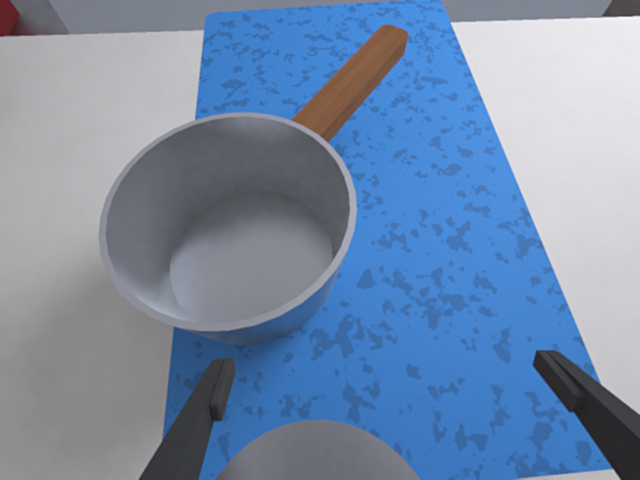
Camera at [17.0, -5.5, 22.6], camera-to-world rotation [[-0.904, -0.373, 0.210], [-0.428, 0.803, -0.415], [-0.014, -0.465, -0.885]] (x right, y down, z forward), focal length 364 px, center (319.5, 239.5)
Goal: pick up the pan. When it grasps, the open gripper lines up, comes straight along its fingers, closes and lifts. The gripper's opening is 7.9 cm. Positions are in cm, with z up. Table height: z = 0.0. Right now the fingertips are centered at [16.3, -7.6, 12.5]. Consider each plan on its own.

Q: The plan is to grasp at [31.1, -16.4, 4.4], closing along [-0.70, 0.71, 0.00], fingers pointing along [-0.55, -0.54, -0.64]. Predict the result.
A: It swings in the fingers, since they grip too far from its center of mass.

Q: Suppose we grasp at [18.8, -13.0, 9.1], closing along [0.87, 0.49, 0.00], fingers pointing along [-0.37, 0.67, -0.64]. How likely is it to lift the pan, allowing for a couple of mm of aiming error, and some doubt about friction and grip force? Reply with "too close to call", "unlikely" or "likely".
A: unlikely

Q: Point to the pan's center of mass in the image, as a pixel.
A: [252, 231]
